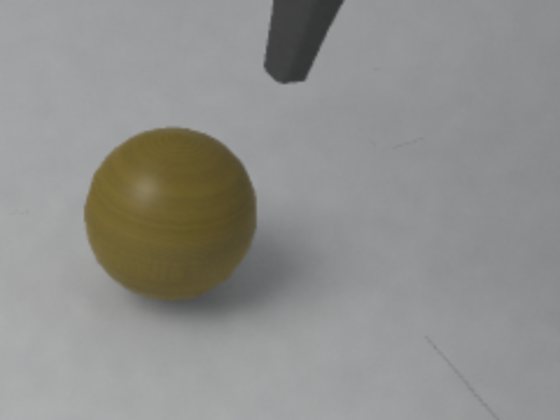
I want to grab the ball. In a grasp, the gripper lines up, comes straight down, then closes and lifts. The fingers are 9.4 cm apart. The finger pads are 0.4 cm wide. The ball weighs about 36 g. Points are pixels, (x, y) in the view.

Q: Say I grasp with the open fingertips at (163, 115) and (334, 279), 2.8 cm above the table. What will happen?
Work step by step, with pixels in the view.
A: Way in: clear.
The fingers overlap it by 1.0 cm from their tips.
They meet a corner or a slope.
That's too steep for friction to hold.
Answer: It slips out as the fingers close.
